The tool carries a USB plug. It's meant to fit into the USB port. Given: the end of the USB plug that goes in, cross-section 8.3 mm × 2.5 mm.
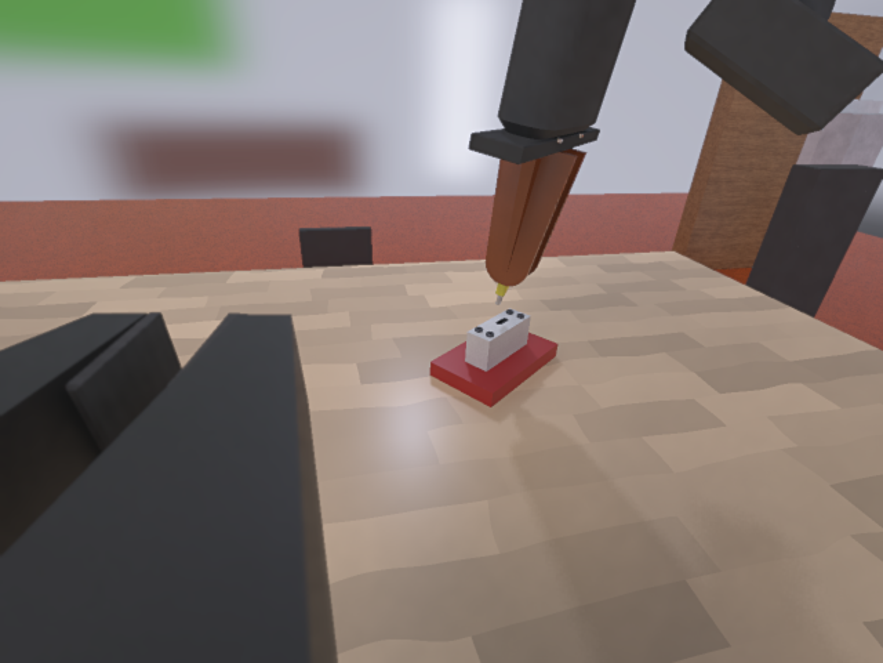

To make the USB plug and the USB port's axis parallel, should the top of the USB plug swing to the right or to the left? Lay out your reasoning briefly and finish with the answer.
Tip at [498, 302]
10 mm back along its center line: [503, 286]
If it were straight, that would be at [500, 285]
The difference has a component of 2.7 px to the right
At about 1.85 px/mm, that's 2.7 / 1.85 = 1.5 mm
Its top leans asin(1.5 / 10) = 9° that way, so its tip points to the left
Answer: left

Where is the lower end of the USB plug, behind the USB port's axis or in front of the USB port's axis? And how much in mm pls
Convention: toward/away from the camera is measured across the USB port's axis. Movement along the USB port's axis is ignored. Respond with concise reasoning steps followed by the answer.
Tip at [498, 302], USB port at [502, 321]
Gap along the axis ≈ 10.6 mm
Pushed straight in, it lands at [496, 319]
Its miss has a component of 1.6 px away from the viewer
Scale that way ≈ 0.79 px/mm
Offset = 1.6 / 0.79 = 2.0 mm
Answer: behind, 2.0 mm

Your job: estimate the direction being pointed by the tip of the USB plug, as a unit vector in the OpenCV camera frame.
[-0.17, 0.82, 0.54]
